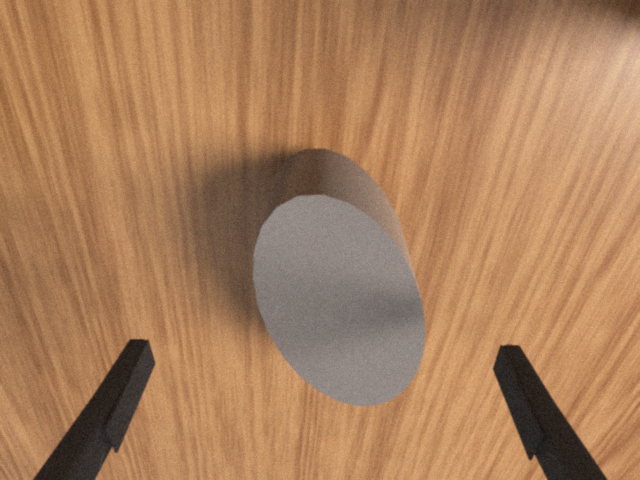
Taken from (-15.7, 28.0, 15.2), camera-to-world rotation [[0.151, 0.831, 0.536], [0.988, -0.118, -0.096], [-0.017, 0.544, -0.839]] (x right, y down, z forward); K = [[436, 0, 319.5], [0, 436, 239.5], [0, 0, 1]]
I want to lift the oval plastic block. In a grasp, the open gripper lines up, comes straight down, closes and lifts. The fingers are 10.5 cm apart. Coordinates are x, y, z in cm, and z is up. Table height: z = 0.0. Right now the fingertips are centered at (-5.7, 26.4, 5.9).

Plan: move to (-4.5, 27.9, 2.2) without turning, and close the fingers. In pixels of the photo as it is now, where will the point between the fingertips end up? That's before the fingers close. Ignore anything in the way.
(366, 296)

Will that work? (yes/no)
yes

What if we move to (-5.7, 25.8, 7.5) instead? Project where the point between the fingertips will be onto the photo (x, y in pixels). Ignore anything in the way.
(302, 400)

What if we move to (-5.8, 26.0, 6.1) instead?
(308, 356)

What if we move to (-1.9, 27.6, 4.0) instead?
(367, 379)
